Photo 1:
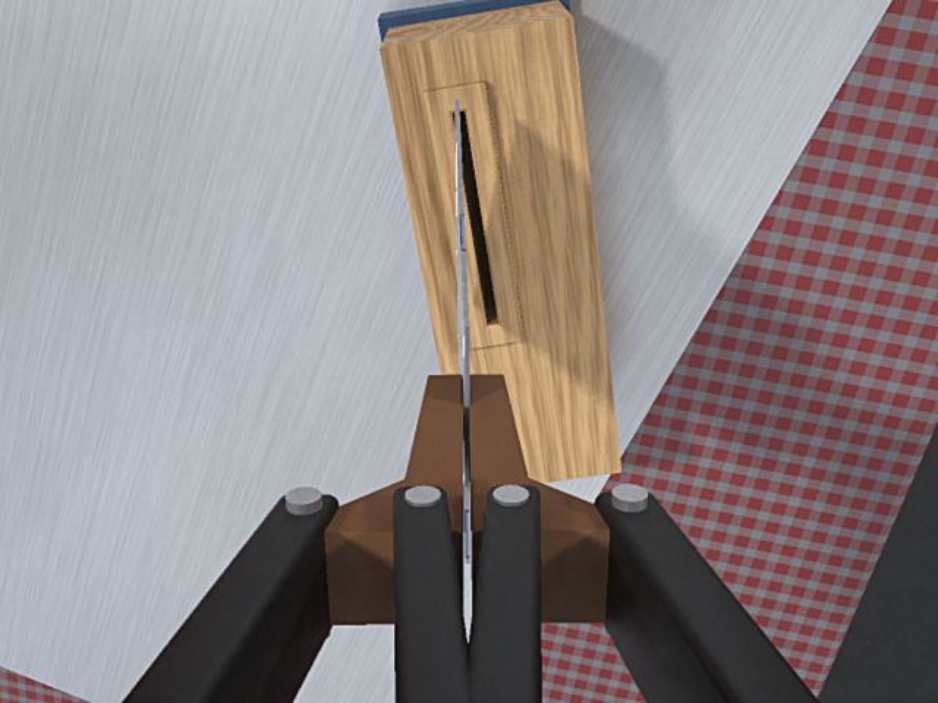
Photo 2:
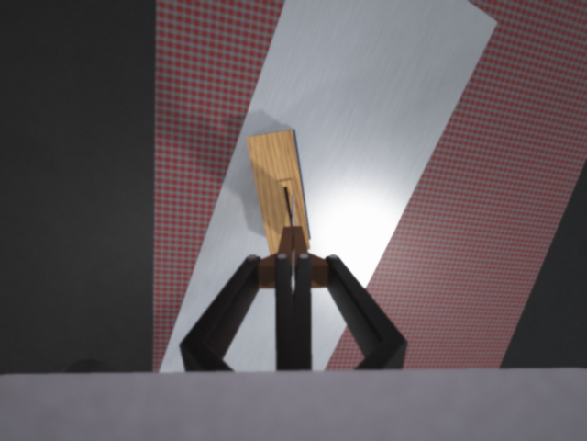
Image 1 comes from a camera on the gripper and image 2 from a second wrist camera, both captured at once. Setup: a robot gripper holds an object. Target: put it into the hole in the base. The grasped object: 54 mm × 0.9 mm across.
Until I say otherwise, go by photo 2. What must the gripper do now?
Tilt the object's back end 11.5° to the far side, pivoting on its leading end. Roll it 8.6° counterclockwise, as seen from its back end. Move the object 0.0048 m left and 0.0074 m to the near side. Then slide it straight in.
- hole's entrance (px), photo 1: (476,224)
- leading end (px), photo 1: (458,207)
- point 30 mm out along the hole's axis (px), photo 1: (479,266)
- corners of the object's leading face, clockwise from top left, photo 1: (455,105), (459,105), (460,297), (457,297)
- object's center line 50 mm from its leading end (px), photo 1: (462,330)
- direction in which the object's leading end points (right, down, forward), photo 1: [-0.03, -0.60, 0.80]
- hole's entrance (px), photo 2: (289,213)
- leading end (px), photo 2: (294,223)
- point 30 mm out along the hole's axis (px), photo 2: (289,221)
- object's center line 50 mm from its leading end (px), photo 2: (293,229)
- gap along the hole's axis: 0.0104 m
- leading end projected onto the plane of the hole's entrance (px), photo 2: (294,220)
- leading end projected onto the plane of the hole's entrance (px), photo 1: (457,195)

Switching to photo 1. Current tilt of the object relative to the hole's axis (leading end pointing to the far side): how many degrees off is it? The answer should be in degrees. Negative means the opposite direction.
-11.6

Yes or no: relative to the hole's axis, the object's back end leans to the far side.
yes
